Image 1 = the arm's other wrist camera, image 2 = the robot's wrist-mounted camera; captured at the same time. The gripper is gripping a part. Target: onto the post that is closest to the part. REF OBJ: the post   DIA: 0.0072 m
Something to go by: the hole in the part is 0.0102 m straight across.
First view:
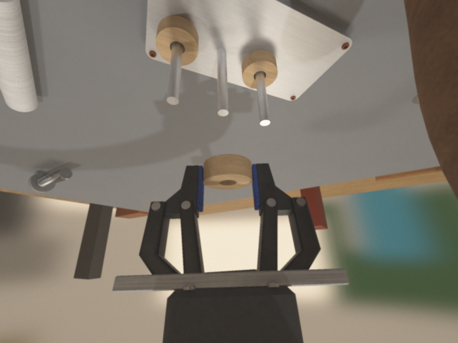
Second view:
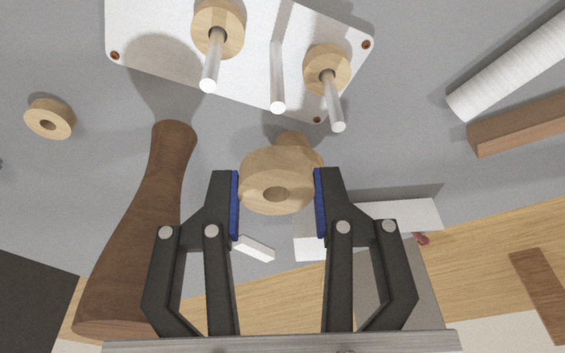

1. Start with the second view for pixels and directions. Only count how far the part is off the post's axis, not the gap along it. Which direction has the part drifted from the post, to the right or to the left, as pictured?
It has drifted to the left.
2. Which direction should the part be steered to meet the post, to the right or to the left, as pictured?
It should be steered to the right.
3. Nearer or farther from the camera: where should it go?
nearer
